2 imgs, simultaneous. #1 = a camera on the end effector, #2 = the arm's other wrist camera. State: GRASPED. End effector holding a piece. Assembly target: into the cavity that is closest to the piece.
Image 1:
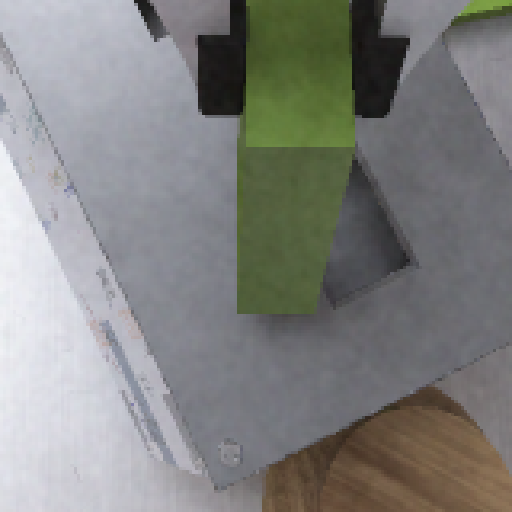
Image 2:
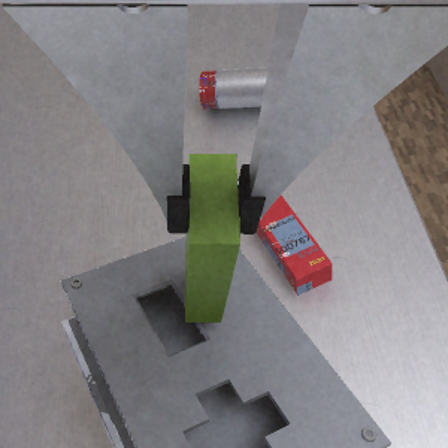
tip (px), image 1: (274, 236)
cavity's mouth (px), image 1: (337, 209)
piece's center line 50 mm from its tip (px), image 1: (288, 124)
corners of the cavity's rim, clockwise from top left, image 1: (263, 155), (337, 118), (412, 264), (336, 301)
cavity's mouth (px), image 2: (170, 315)
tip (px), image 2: (202, 286)
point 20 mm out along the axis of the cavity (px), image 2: (170, 284)
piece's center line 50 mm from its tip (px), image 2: (209, 234)
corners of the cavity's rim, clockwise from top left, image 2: (136, 295), (171, 282), (206, 338), (169, 353)
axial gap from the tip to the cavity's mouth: 12.1 mm
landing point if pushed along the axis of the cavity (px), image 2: (201, 305)
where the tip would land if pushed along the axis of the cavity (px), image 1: (271, 237)

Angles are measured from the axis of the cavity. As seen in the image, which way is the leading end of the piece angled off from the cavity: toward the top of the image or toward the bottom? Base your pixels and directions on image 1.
bottom

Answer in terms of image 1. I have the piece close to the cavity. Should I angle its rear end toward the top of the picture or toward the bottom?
Bottom

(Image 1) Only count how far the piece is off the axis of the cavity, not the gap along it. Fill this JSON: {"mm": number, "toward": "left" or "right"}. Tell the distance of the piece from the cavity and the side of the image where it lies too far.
{"mm": 13.0, "toward": "left"}

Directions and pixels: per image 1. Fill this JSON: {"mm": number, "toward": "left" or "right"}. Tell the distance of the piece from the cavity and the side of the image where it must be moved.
{"mm": 13.0, "toward": "right"}

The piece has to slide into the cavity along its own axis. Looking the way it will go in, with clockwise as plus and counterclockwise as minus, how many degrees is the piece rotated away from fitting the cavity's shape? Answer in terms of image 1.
+26.8°

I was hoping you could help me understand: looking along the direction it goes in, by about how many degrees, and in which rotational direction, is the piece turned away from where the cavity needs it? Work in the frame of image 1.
26.8° clockwise

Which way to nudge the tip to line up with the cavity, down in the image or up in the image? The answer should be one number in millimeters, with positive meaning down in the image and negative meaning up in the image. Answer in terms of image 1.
-5.4
